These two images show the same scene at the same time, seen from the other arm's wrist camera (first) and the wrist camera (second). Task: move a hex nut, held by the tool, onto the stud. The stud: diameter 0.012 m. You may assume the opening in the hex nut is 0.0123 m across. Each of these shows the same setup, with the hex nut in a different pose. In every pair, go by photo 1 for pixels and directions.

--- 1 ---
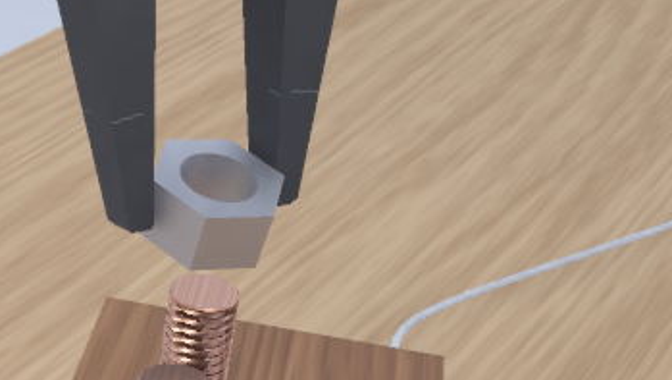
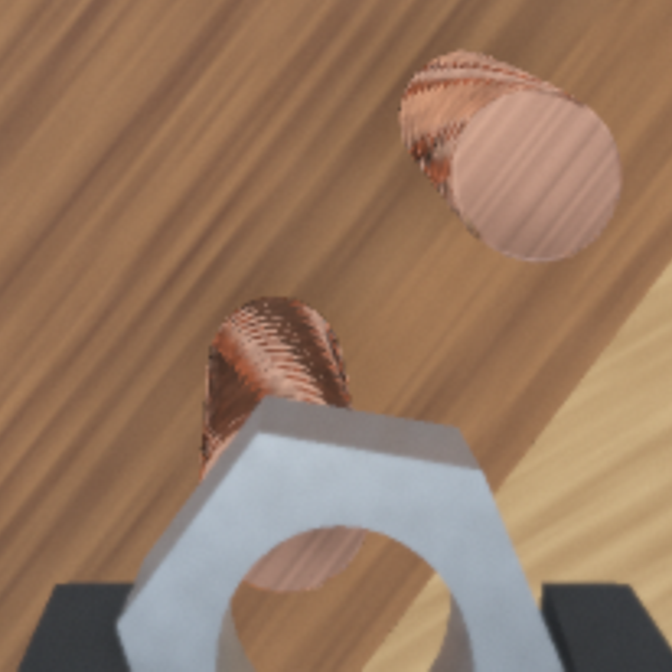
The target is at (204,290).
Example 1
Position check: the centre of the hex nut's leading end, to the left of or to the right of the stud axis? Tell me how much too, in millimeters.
Left, 2 mm

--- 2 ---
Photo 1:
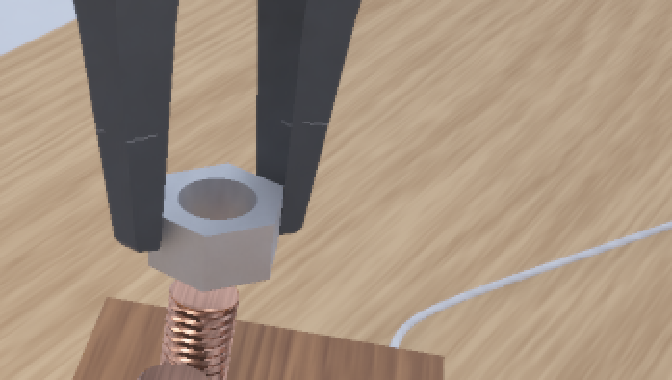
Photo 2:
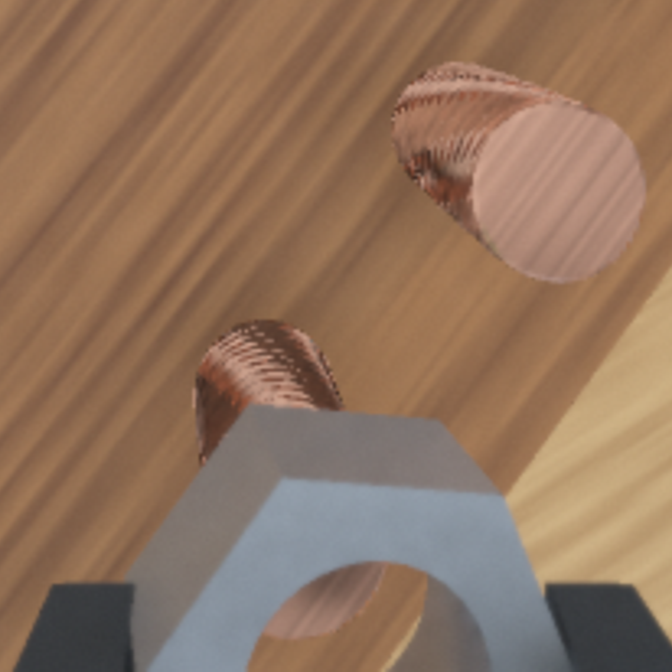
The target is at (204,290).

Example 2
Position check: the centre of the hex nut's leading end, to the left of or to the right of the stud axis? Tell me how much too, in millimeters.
Right, 1 mm

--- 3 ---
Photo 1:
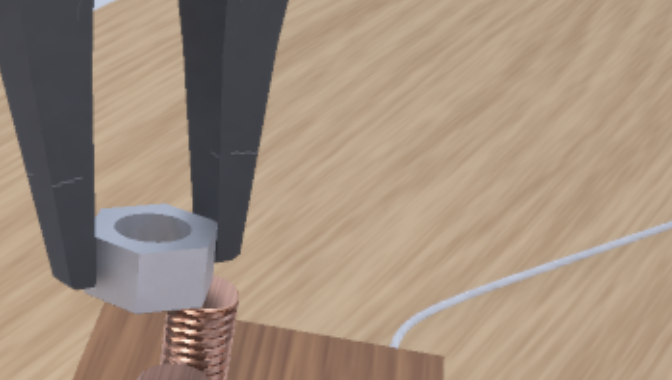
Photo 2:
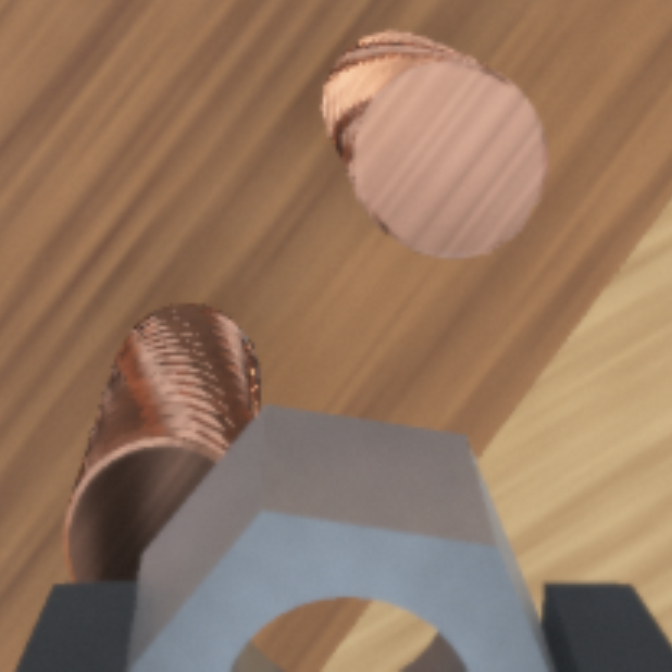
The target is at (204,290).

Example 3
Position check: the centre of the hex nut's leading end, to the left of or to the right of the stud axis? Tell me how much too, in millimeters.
Left, 9 mm

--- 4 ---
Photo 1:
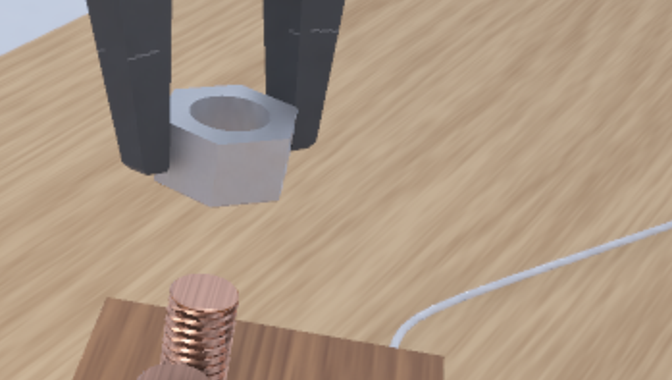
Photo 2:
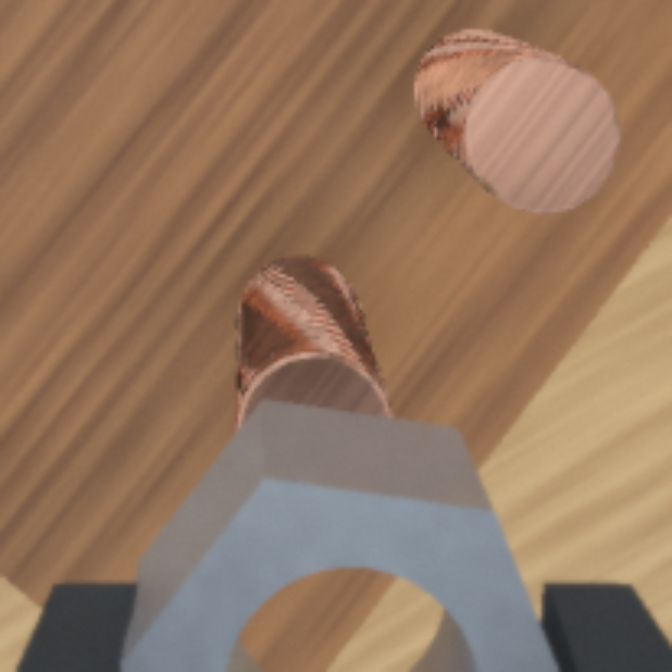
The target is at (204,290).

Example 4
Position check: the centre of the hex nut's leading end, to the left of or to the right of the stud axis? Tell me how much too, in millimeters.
0 mm

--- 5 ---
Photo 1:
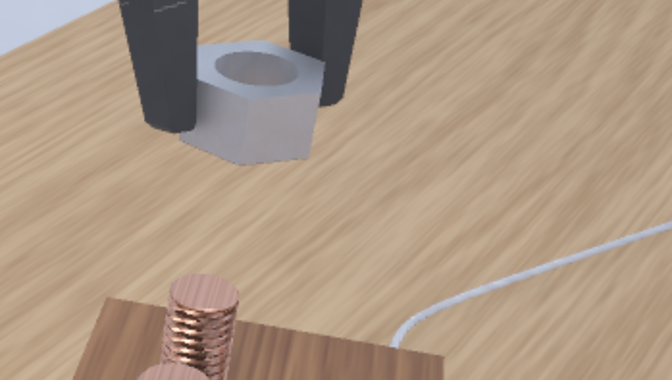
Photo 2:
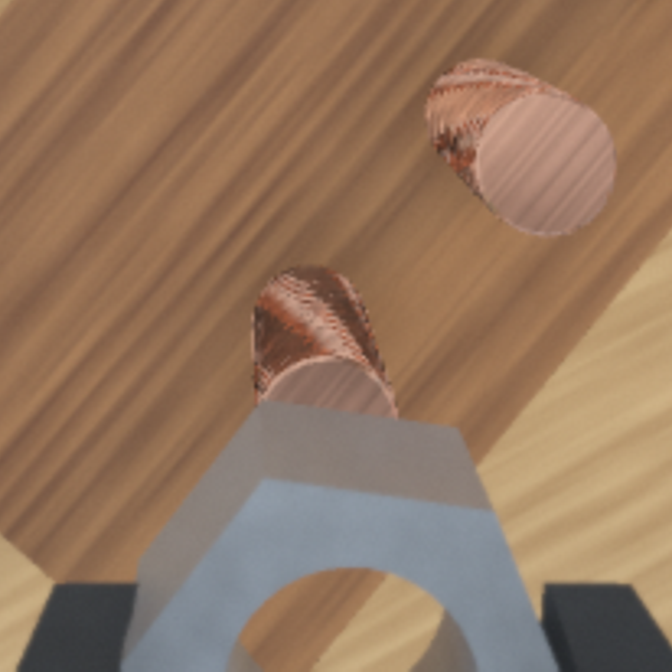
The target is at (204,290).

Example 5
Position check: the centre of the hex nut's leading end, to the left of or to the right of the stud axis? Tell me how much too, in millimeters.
Right, 3 mm

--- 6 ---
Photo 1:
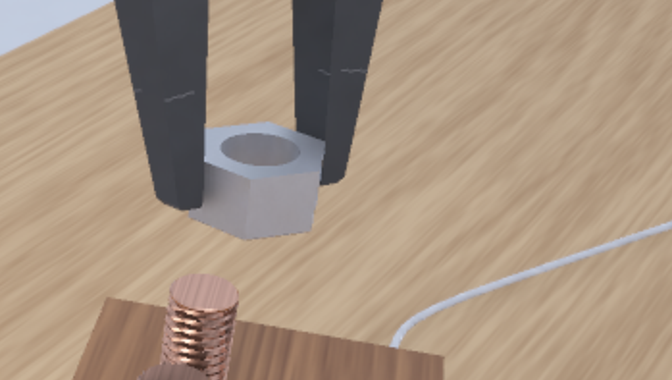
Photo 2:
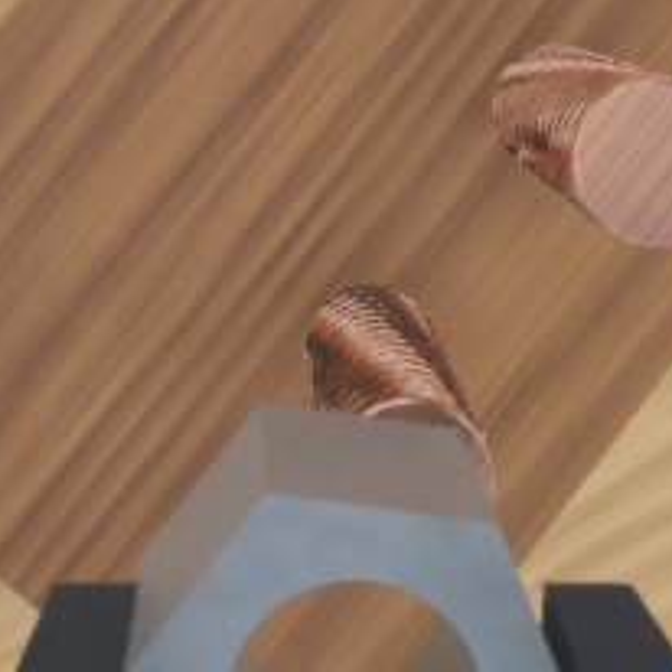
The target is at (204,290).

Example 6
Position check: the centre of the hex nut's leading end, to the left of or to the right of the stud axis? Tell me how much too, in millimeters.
Right, 6 mm
